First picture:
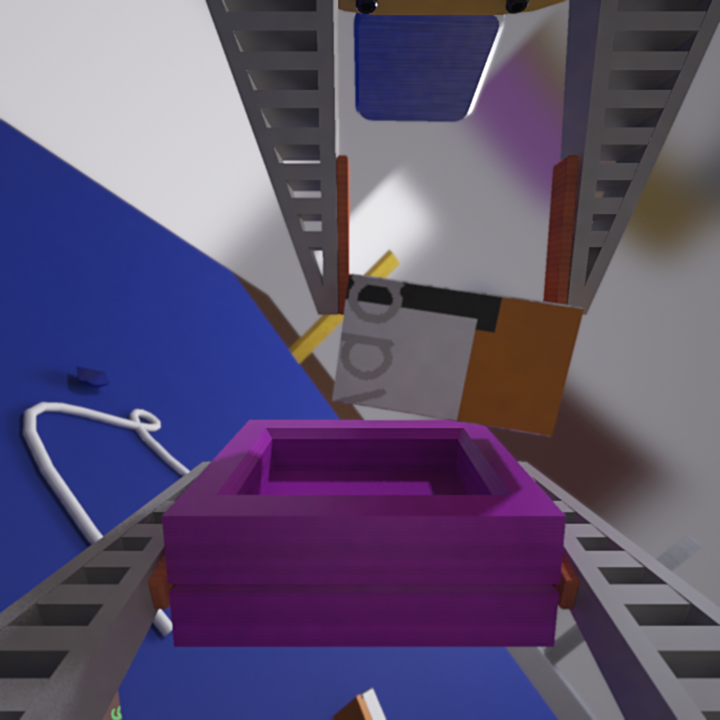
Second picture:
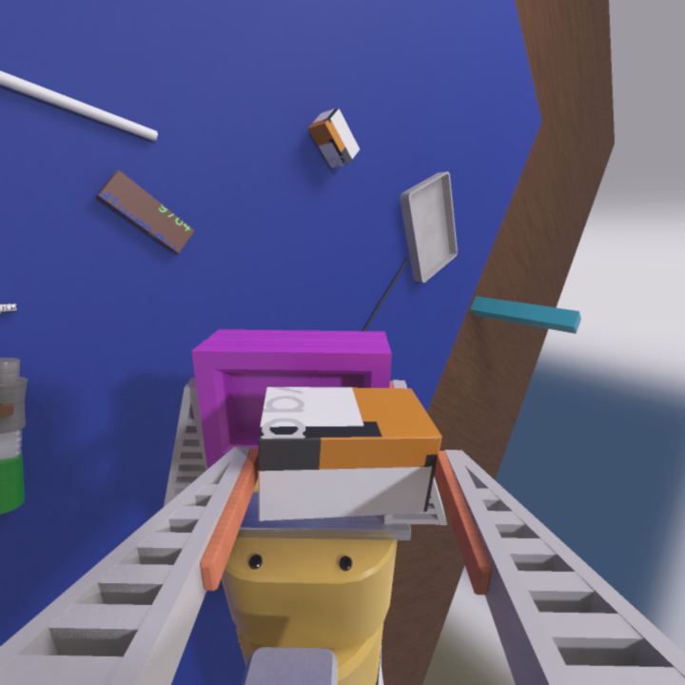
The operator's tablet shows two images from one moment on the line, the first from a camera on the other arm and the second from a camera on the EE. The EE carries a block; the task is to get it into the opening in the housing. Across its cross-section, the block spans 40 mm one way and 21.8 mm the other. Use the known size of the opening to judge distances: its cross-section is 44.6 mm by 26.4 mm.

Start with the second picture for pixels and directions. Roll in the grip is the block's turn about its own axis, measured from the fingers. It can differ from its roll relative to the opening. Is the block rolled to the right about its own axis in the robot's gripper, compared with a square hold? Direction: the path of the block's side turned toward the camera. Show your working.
Across its leading end, its midline runs from x=267, y=421 to x=405, y=421
Square in the fingers, that would run from x=267, y=426 to x=406, y=416
So it's rolled about 4° to the right
Answer: yes
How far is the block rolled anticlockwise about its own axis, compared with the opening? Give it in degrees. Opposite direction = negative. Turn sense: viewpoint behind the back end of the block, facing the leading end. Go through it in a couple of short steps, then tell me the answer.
Across its leading end, its midline runs from x=267, y=421 to x=405, y=421
Matched to the opening, that would run from x=267, y=426 to x=406, y=416
So it's rolled about 4° clockwise
Answer: -4
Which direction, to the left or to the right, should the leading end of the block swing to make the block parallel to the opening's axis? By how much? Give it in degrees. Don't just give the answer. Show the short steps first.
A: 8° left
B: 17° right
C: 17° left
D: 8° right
Leading end at x=338, y=421
20 mm back along its center line: x=347, y=469
If it were straight, that would be at x=335, y=467
The difference has a component of 12.6 px to the right
At about 4.28 px/mm, that's 12.6 / 4.28 = 2.9 mm
Its back end leans asin(2.9 / 20) = 8° that way, so its leading end points to the left
Answer: D
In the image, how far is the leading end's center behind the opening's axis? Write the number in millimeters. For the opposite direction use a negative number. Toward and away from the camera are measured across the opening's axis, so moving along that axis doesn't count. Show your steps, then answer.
The second picture: leading end at x=338, y=421, opening at x=293, y=414
The first picture: leading end at x=433, y=400, opening at x=364, y=454
Let g be the gap along the axis, d the offset away from the second picture's camera, and s the offset to the right in the second picture
s ≈ 13.6 mm
In the second picture it looks -1.4 mm out along the axis: 0.52 g + 0.85 d - 0.1 s = -1.4
In the first picture it looks 10.9 mm out along the axis: 0.91 g - 0.41 d - 0.08 s = 10.9
Solving: g = 10.3 mm, d = -6.4 mm
Answer: -6.4
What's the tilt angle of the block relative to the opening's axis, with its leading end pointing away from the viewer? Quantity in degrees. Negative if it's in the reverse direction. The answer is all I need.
0
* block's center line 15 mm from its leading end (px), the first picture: x=446, y=331
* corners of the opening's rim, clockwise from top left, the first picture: x=271, y=430, x=457, y=430, x=495, y=488, x=232, y=488
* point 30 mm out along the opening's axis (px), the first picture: x=364, y=307
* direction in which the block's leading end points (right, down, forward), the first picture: [-0.15, 0.97, 0.18]
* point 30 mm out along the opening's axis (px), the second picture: x=273, y=479
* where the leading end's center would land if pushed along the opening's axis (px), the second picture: x=339, y=403
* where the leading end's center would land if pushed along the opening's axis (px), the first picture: x=432, y=447
